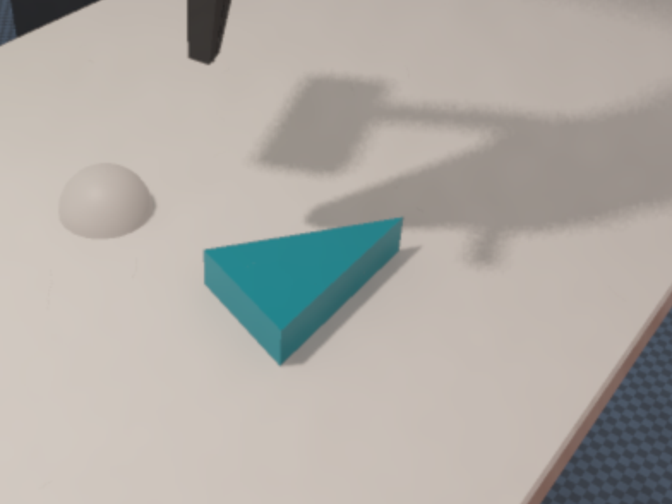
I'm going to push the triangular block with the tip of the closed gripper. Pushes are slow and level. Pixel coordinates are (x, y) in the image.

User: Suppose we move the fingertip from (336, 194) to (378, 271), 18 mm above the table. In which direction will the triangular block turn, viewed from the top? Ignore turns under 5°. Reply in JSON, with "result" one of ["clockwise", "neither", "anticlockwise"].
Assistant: {"result": "clockwise"}

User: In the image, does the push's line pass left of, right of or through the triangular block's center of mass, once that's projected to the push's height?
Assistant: Right of it

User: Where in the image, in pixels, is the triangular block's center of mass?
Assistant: (297, 280)

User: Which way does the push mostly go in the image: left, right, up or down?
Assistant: down
